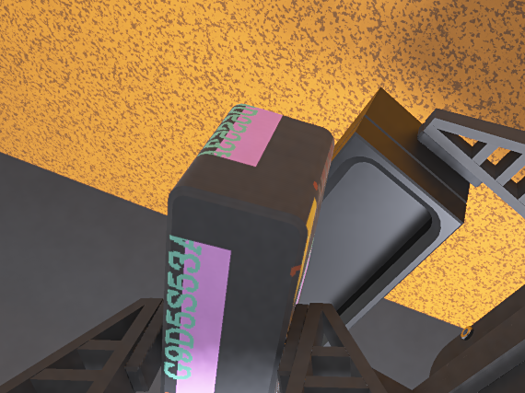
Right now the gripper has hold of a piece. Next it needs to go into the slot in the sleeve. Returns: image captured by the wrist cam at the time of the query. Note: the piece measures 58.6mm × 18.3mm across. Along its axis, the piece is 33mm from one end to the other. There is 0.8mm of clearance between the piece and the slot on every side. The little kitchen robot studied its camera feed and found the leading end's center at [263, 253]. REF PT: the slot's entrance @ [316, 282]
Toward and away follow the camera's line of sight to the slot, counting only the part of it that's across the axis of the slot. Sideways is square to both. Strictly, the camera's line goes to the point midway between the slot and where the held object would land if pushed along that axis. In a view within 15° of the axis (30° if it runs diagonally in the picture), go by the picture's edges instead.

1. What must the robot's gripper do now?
Swing the piece's back end 6 degrees to the left and 5 degrees away from the viewer, pivoting on its leading end. Twist it 23 degrees clockwise, as seen from its back end. Shift the piece 12 mm to the right and 6 mm away from the viewer. Then push it straight in.
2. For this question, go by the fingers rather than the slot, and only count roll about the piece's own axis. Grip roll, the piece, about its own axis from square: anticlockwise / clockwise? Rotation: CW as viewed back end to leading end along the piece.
clockwise
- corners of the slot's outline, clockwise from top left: [359, 159], [438, 224], [285, 371], [217, 328]
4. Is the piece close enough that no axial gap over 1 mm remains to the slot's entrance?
no
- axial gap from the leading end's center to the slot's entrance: 8 mm
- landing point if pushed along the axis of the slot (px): [275, 233]
